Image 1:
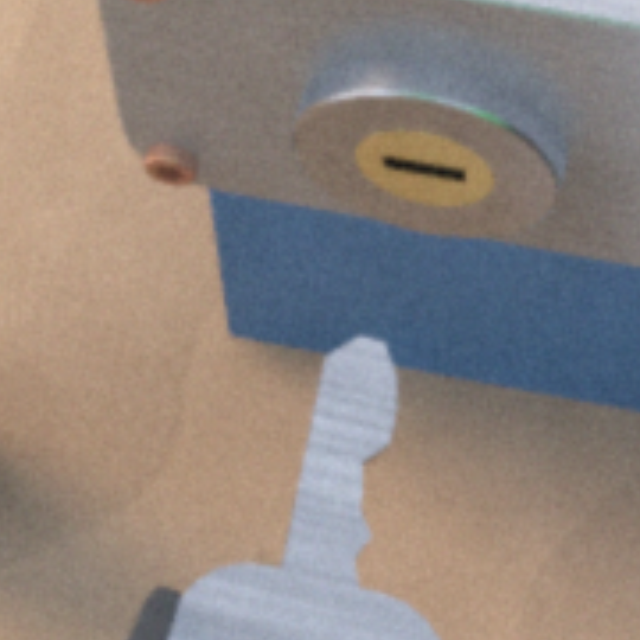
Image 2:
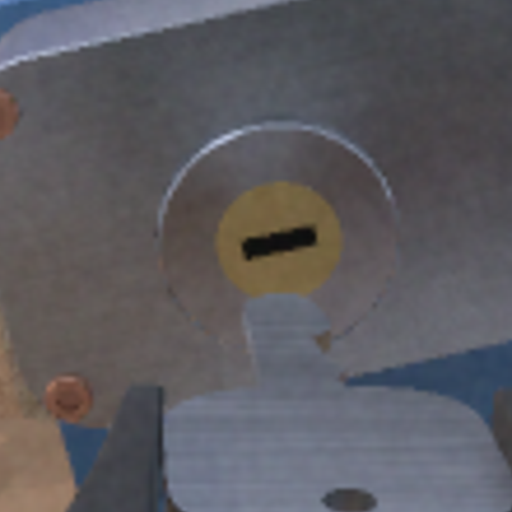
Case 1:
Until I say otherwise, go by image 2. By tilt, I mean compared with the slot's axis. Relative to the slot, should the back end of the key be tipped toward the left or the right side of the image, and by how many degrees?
Toward the left side, 3 degrees

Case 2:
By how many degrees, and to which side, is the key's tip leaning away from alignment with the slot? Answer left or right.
3 degrees, left

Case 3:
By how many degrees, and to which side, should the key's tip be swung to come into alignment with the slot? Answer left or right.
3 degrees, right

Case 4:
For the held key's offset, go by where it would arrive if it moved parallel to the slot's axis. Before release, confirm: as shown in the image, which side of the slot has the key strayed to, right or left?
Left

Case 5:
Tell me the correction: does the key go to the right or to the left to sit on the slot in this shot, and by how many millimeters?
To the right, 1 millimeter

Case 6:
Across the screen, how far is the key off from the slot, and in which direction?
1 mm to the left

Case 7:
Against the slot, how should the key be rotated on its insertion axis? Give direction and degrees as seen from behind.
Anticlockwise 14°
